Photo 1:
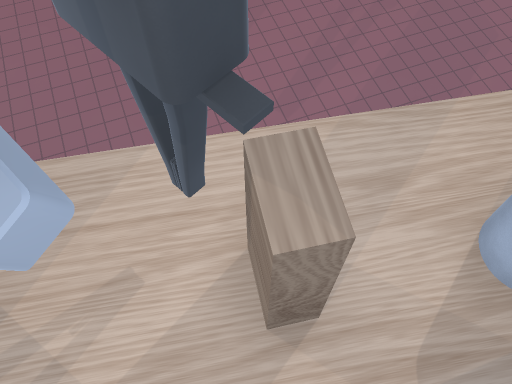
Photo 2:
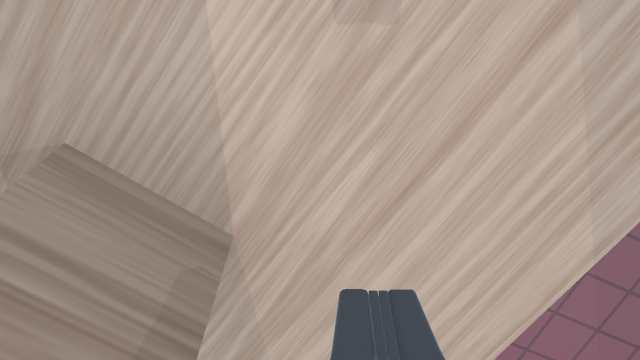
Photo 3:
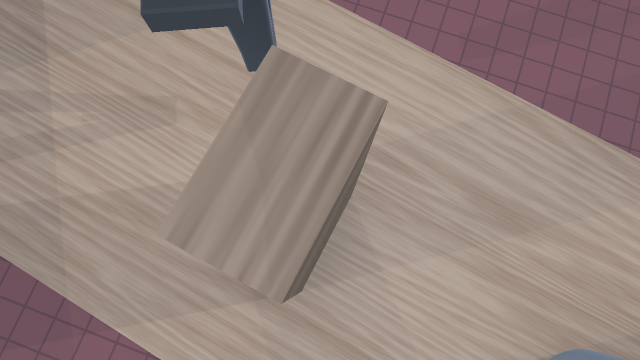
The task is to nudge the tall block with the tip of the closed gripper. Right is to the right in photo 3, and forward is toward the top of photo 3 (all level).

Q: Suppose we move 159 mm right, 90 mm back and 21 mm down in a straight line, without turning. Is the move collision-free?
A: Yes.
